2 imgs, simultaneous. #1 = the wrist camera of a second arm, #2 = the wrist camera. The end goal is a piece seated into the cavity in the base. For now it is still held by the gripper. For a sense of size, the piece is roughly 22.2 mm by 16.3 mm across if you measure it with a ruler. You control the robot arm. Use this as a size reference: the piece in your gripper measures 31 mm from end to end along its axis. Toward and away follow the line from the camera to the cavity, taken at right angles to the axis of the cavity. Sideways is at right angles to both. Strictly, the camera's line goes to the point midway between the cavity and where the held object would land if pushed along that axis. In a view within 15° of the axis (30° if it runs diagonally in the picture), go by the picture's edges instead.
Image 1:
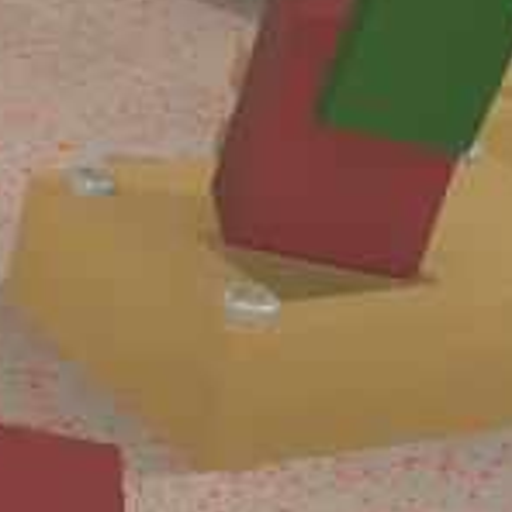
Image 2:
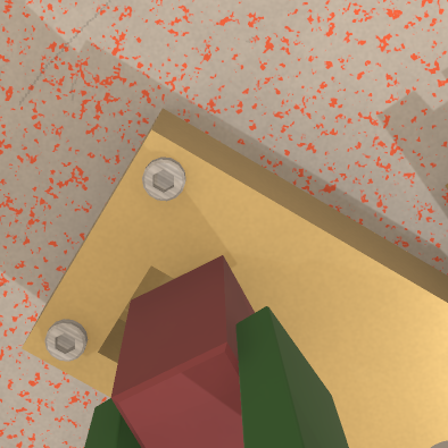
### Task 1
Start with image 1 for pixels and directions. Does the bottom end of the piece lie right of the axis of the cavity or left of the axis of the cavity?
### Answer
Left

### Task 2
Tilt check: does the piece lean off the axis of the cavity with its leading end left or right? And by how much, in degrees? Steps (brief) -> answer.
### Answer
Leading end at [307, 236]
10 mm back along its center line: [331, 162]
If it were straight, that would be at [328, 163]
The difference has a component of 3.1 px right
At about 8.91 px/mm, that's 3.1 / 8.91 = 0.3 mm
Its back end leans asin(0.3 / 10) = 2° that way, so its leading end points left
So: Left, 2°

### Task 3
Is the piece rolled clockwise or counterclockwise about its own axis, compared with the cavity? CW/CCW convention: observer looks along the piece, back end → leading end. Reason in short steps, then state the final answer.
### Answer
Across its leading end, its midline runs from [221, 218] to [395, 253]
Matched to the cavity, that would run from [238, 239] to [374, 232]
So it's rolled about 32° clockwise
So: Clockwise

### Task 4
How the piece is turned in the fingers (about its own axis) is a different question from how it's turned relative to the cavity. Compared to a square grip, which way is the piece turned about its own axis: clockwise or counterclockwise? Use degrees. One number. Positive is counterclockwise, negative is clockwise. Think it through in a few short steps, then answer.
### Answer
Across its leading end, its midline runs from [221, 218] to [395, 253]
Square in the fingers, that would run from [222, 222] to [393, 250]
So it's rolled about 6° clockwise
So: -6

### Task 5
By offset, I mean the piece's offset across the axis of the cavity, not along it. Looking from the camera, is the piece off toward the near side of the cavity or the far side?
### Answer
Far side

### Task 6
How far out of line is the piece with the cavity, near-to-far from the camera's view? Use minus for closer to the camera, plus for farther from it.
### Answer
+4.1 mm
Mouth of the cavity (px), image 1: [314, 258]
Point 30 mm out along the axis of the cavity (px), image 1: [380, 29]
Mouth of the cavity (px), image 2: [187, 344]
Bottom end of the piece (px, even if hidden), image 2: [209, 333]
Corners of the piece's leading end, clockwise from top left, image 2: [136, 300], [221, 259], [280, 366], [198, 405]
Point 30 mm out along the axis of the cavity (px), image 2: [171, 447]
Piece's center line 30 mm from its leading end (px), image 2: [210, 439]
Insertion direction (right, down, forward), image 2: [0.02, -0.22, 0.98]
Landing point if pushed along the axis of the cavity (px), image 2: [209, 331]
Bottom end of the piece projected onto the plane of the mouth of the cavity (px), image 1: [306, 241]
